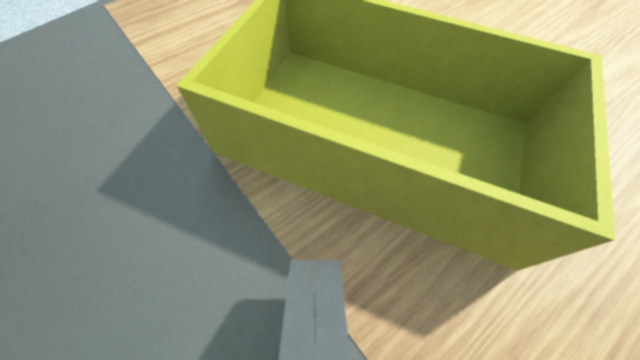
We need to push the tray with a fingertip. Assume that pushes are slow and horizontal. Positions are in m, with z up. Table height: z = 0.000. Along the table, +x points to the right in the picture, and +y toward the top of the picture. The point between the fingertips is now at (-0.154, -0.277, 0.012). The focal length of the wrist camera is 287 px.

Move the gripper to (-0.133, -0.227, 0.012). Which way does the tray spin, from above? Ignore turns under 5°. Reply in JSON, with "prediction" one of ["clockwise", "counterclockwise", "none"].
{"prediction": "none"}
